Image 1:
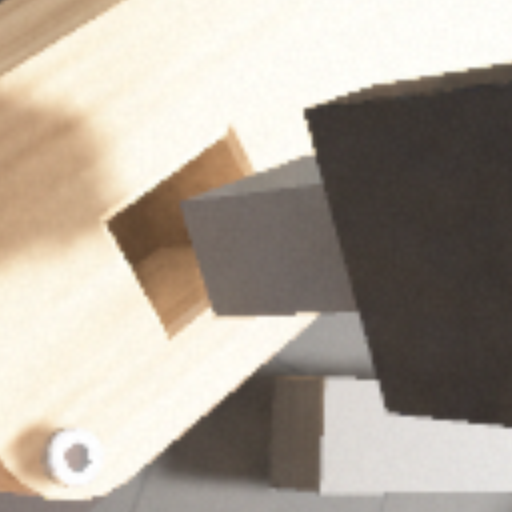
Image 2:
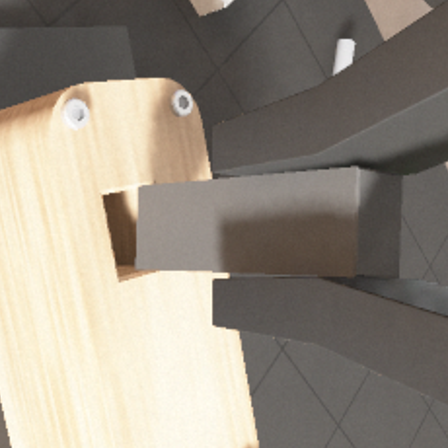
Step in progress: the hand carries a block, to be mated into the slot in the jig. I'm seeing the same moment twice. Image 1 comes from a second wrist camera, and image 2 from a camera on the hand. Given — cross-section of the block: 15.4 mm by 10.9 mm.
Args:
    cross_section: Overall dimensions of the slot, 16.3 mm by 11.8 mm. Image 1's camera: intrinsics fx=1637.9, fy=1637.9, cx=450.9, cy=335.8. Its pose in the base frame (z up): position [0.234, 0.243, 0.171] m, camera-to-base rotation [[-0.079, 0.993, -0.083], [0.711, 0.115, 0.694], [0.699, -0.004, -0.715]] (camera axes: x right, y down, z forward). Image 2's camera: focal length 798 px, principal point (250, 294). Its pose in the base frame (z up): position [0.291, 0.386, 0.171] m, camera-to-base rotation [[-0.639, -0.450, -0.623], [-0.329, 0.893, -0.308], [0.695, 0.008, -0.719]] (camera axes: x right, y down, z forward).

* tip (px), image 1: (257, 235)
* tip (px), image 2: (158, 229)
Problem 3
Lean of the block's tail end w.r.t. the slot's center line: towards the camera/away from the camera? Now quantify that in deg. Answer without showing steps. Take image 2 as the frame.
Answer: 0 degrees
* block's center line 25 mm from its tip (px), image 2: (251, 227)
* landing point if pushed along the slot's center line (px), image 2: (133, 231)
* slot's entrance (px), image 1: (199, 230)
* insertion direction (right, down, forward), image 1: [-0.70, 0.00, 0.72]
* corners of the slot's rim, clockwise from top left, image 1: (108, 221), (228, 134), (282, 238), (169, 329)
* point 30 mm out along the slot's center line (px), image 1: (414, 212)
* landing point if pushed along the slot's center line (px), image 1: (204, 239)
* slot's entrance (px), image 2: (137, 230)
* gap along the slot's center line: 8.3 mm
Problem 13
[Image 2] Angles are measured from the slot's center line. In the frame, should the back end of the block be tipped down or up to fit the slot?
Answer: up
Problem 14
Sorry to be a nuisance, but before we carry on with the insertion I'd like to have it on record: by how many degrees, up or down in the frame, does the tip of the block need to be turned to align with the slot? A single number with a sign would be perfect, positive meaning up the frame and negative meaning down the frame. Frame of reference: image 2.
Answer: -2°
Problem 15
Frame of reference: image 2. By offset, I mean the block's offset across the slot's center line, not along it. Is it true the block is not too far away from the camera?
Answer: Yes
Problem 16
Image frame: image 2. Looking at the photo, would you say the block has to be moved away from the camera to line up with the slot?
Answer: Yes
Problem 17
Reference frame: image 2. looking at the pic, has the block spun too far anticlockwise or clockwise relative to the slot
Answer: clockwise
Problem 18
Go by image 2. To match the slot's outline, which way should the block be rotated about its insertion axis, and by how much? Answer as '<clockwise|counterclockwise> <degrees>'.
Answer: counterclockwise 14
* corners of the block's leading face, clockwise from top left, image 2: (136, 185), (182, 191), (180, 270), (134, 269)
